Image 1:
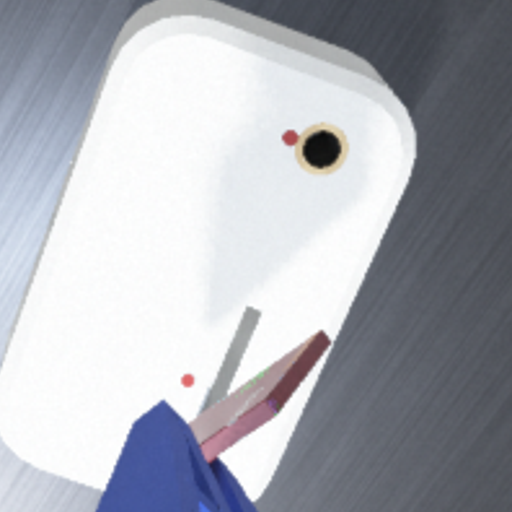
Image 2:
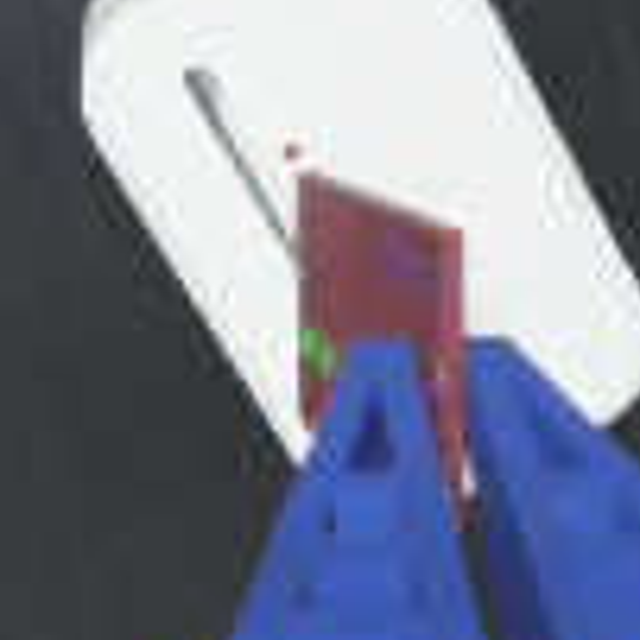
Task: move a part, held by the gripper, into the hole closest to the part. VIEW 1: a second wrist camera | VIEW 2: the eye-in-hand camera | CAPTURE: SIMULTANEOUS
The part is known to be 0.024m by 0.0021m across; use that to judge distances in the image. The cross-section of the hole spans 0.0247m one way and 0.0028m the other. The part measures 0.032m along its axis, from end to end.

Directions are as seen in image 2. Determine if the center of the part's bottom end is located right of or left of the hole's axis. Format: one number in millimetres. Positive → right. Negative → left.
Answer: 2.1
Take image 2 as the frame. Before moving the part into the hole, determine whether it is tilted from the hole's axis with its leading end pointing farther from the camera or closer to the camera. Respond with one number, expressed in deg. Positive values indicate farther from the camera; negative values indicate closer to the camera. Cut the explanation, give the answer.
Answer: 5
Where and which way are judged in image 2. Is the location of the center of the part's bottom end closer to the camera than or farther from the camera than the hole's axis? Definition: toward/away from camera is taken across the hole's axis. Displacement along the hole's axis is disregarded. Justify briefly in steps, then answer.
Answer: Image 2: leading end at [306, 299], hole at [253, 173]
Image 1: leading end at [247, 390], hole at [217, 390]
Let g be the gap along the axis, d the offset away from image 2's camera, and s the offset to the right in image 2
s ≈ 2.1 mm
In image 2 it looks 12.3 mm out along the axis: 0.32 g + 0.95 d - 0.02 s = 12.3
In image 1 it looks 0.5 mm out along the axis: 0.37 g - 0.66 d - 0.65 s = 0.5
Solving: g = 17.6 mm, d = 7.1 mm
So: Farther
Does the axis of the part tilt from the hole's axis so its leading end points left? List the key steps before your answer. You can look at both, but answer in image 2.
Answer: Leading end at [306, 299]
30 mm back along its center line: [442, 378]
If it were straight, that would be at [342, 440]
The difference has a component of 111.4 px right
At about 12.87 px/mm, that's 111.4 / 12.87 = 8.7 mm
Its tail end leans asin(8.7 / 30) = 17° that way, so its leading end points left
So: Yes
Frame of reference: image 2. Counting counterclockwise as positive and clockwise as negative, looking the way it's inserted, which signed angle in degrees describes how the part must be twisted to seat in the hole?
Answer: 30°
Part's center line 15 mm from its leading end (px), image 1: [217, 425]
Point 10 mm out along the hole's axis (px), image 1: [221, 420]
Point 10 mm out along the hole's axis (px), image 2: [261, 205]
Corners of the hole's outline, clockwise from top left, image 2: [178, 74], [203, 60], [326, 266], [301, 280]
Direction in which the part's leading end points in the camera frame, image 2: [-0.32, -0.22, 0.92]
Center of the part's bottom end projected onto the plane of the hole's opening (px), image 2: [290, 234]
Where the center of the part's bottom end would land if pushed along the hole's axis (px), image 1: [239, 341]
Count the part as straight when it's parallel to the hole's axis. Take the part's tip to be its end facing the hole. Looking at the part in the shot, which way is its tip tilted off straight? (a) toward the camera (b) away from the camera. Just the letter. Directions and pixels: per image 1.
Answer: b
